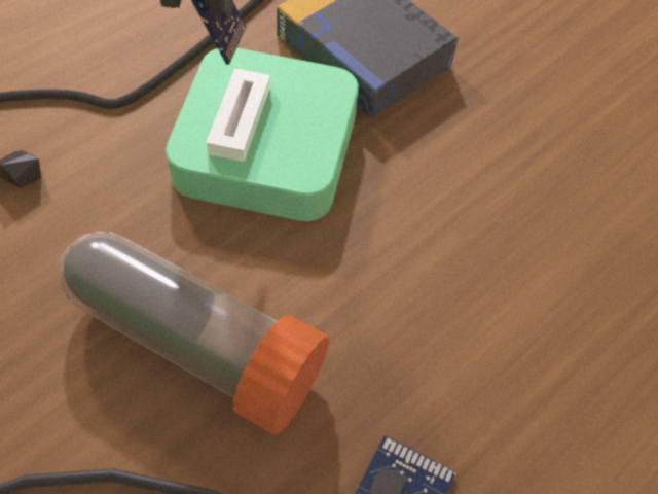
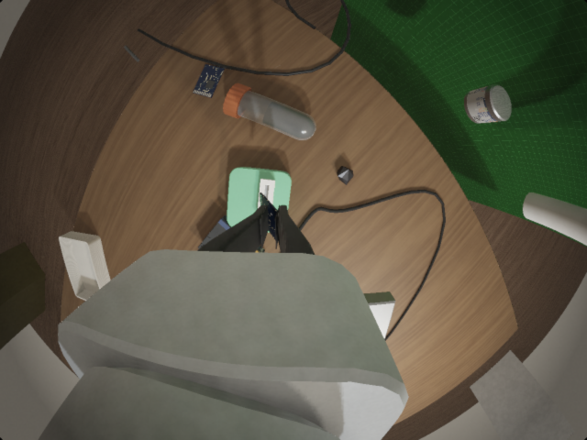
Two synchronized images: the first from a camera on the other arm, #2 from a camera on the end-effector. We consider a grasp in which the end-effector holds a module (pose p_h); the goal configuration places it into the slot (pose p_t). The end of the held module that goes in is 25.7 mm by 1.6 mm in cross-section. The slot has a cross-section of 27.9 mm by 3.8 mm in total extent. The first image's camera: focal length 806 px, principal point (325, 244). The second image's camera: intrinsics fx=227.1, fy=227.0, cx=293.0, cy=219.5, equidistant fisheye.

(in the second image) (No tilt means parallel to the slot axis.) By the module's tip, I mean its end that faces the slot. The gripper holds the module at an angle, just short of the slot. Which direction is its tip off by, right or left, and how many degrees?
Left, 27 degrees

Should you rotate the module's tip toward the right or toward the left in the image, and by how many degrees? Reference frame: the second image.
Toward the right, 27°

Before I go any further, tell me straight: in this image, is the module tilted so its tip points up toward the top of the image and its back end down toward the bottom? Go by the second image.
Yes

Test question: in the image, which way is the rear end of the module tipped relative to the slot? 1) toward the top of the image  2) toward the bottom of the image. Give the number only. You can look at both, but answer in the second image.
2

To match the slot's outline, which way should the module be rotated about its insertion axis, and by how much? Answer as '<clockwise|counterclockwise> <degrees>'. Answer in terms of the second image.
clockwise 7

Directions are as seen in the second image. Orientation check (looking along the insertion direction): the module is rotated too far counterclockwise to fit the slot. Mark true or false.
True

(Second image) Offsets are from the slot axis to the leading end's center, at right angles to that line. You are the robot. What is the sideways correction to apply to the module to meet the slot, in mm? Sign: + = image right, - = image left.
+0.7 mm

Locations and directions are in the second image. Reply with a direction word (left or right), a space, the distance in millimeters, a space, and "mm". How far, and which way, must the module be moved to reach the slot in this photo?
right 0.7 mm

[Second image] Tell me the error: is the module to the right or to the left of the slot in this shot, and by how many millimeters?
To the left, 0.7 millimeters
